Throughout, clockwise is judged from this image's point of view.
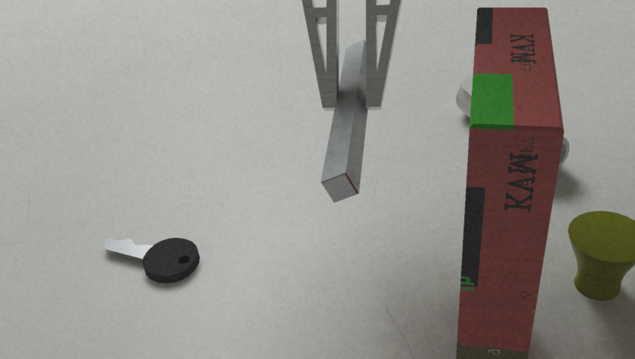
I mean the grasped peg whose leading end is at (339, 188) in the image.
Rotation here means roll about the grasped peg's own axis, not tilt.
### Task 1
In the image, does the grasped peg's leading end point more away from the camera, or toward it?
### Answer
toward
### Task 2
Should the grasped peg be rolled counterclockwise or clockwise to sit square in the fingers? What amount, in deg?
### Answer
clockwise, 24°
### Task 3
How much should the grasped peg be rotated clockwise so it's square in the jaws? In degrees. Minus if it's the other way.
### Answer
24
